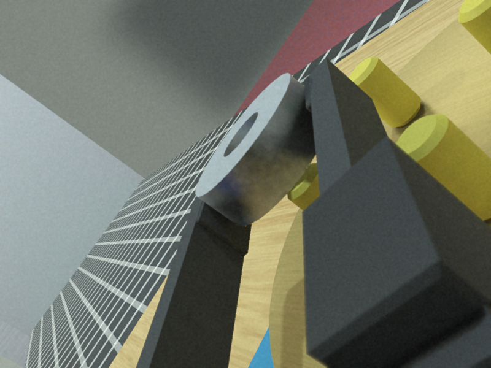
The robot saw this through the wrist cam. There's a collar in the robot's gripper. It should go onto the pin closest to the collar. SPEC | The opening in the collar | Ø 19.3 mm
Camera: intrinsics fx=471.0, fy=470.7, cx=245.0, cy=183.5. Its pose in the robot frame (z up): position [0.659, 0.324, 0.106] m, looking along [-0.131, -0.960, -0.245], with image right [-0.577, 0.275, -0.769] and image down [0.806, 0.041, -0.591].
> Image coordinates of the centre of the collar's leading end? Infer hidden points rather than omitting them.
x=280, y=165

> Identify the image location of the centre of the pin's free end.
x=298, y=178

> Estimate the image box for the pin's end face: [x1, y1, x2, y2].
[287, 163, 311, 192]

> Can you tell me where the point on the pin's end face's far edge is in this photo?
x=294, y=174

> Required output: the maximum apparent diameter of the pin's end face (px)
36 px

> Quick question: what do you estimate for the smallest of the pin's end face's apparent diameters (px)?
12 px

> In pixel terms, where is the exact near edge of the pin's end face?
x=303, y=181

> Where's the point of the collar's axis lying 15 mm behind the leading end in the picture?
x=247, y=139

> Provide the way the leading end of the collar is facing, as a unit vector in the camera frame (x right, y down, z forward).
[0.78, 0.57, 0.24]

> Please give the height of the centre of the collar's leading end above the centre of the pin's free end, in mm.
10.1 mm

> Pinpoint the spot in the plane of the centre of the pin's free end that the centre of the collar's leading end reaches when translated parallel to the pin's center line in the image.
x=301, y=181

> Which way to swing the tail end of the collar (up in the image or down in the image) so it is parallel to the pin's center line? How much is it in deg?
up, 1°

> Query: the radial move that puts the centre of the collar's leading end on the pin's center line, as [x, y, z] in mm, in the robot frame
[-1.5, -4.6, 0.0]

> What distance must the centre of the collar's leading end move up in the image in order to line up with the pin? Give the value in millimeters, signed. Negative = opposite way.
0.4

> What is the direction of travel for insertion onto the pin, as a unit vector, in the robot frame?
[0.00, 0.00, -1.00]

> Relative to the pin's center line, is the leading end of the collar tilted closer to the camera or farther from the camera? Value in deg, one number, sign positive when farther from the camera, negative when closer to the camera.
0

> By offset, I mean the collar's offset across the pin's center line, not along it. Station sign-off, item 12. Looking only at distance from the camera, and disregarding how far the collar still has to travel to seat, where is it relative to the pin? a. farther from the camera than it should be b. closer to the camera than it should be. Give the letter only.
b

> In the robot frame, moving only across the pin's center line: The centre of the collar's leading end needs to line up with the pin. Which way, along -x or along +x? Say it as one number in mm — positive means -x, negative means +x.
1.5

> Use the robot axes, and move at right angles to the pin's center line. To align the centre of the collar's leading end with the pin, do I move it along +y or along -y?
-y

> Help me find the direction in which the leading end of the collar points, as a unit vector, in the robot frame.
[-0.02, 0.01, -1.00]
